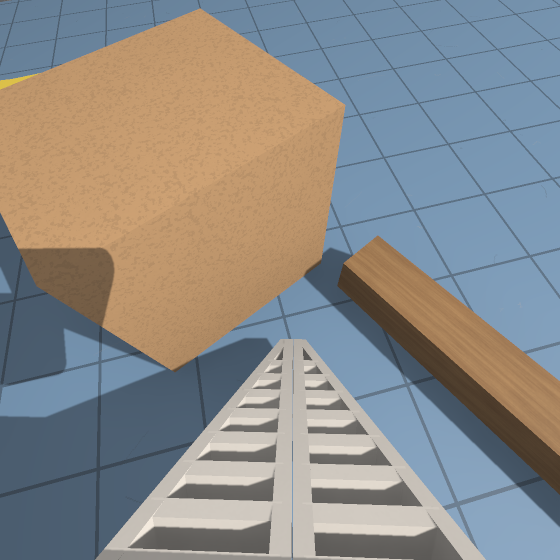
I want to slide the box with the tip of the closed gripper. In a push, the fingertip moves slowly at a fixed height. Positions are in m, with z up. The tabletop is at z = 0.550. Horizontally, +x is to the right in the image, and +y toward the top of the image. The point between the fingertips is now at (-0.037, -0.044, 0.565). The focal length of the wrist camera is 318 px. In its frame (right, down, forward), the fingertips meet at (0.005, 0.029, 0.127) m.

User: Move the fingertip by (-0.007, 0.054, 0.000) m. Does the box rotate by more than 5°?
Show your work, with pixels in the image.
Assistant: The push goes from (293, 352) to (276, 239).
In the image, it goes mostly up.
The center of mass is at (186, 207). Projected to the push's height, it's at (203, 245).
The push's line passes right of the center of mass.
Pushing up, right of the center of mass, turns it counterclockwise.
Answer: Yes
